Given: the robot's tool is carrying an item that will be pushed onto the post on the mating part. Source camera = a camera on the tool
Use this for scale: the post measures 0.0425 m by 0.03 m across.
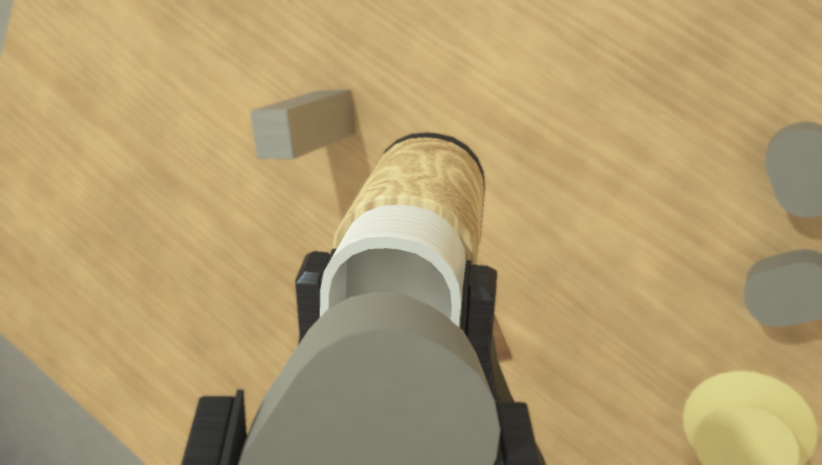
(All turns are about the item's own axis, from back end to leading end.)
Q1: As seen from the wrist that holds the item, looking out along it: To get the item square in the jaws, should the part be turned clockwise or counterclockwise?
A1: counterclockwise
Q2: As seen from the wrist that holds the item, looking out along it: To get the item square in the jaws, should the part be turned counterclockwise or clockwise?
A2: counterclockwise
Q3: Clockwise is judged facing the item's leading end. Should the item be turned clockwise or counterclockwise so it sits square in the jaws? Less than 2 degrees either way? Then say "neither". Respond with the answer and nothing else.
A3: clockwise
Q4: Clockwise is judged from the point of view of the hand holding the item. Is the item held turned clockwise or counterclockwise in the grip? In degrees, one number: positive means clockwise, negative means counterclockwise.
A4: 31
